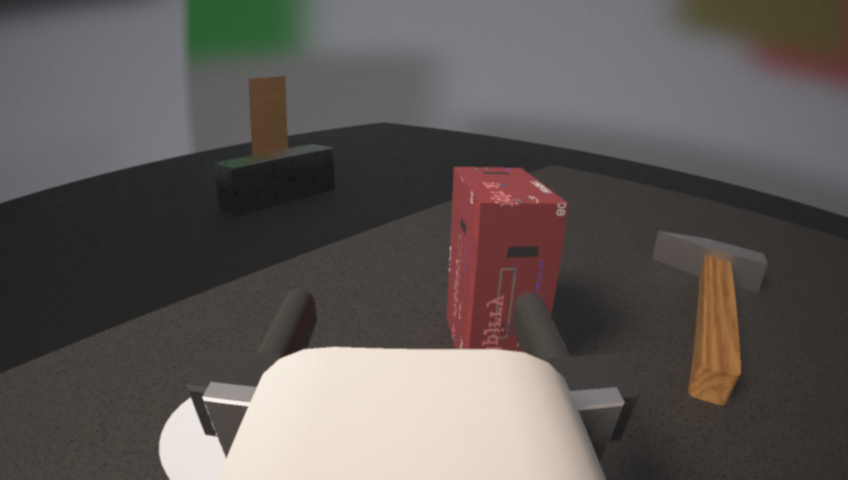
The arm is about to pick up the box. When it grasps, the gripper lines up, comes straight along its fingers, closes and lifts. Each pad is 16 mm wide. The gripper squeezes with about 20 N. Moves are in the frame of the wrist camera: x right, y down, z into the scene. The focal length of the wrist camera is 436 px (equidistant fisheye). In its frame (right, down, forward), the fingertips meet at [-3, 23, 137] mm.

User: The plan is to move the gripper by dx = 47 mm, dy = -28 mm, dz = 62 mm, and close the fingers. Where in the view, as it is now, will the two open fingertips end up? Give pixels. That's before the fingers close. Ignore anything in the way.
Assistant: [452, 227] and [581, 229]

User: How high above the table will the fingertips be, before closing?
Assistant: 75 mm

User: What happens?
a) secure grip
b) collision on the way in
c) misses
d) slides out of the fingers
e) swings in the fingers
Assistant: a

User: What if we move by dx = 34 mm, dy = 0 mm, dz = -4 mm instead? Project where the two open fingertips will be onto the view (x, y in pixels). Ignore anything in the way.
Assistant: [421, 311] and [612, 309]

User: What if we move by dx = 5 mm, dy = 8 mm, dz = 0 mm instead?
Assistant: [333, 333] and [526, 334]
